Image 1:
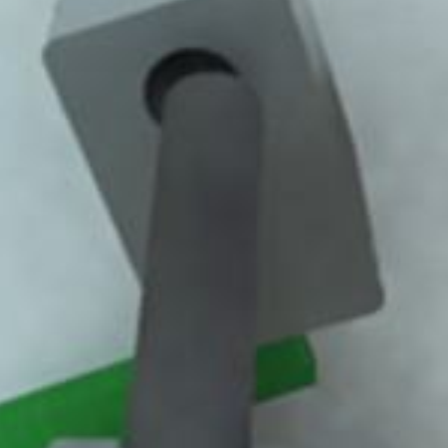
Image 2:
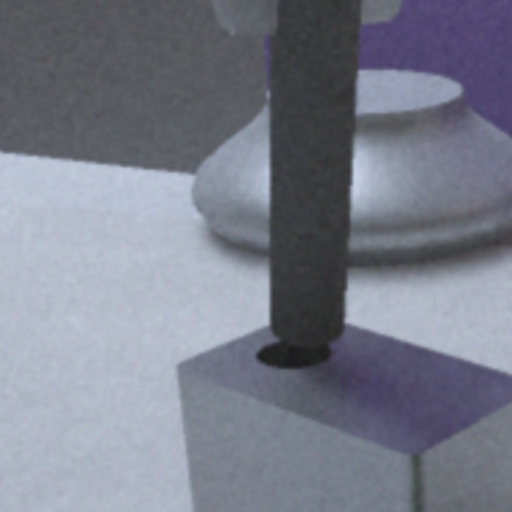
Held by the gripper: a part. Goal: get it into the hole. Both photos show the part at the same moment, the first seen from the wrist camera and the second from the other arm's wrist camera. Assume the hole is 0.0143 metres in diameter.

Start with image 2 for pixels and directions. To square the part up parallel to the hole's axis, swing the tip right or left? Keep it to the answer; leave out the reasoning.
Right
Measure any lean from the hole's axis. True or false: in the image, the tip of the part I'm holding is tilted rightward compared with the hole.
False
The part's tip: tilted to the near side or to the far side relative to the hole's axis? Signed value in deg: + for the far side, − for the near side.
16
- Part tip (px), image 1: [213, 111]
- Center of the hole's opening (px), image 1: [193, 94]
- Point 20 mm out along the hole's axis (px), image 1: [191, 160]
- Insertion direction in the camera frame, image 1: [0.00, -0.52, 0.86]
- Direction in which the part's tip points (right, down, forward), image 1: [0.06, -0.73, 0.68]
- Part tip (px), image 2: [307, 324]
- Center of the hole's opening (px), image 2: [294, 353]
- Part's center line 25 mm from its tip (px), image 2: [310, 208]
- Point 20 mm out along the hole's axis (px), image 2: [287, 250]
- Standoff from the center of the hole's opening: 5.3 mm
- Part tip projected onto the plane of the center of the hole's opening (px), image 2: [308, 350]
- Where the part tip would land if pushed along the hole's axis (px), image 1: [213, 95]
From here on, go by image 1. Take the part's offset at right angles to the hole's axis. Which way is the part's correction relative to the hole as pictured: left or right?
Left
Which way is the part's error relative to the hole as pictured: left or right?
Right
